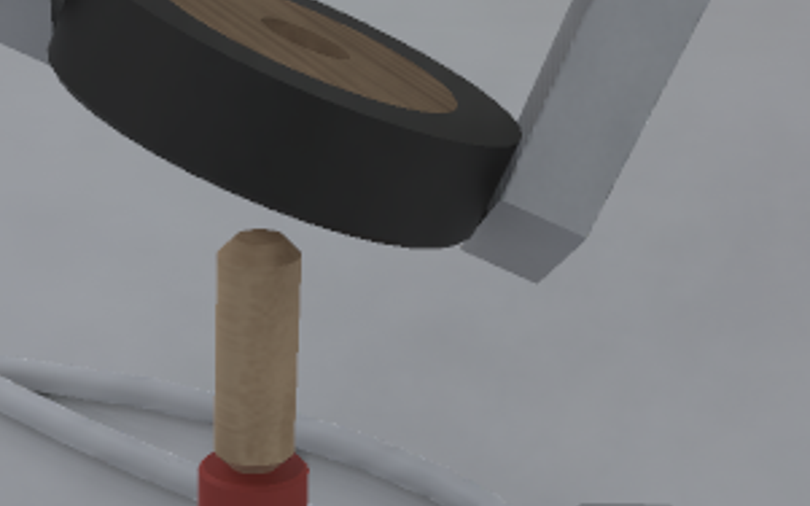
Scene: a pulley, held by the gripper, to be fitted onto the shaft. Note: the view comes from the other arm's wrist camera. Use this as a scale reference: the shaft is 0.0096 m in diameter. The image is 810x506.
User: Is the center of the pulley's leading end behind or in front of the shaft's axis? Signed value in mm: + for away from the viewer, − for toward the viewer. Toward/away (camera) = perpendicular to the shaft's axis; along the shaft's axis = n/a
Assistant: -3.4

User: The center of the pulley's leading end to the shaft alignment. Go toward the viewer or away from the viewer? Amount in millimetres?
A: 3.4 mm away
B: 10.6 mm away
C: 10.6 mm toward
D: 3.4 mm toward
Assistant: A

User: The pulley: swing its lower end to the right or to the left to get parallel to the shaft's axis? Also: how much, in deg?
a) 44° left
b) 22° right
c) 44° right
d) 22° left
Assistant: b

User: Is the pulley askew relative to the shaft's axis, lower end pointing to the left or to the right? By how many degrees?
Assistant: 22° left
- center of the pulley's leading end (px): [261, 142]
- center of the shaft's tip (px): [259, 236]
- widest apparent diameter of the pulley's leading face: 462 px
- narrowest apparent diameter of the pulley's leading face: 109 px
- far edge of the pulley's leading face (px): [261, 89]
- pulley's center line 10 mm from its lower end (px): [299, 53]
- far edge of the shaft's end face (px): [259, 228]
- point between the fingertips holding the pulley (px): [265, 130]
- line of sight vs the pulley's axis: 77°
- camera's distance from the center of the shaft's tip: 21.7 cm
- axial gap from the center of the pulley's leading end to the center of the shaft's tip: 11.5 mm
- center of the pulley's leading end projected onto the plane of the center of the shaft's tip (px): [258, 246]
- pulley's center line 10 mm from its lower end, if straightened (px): [263, 46]
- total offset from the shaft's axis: 3.4 mm
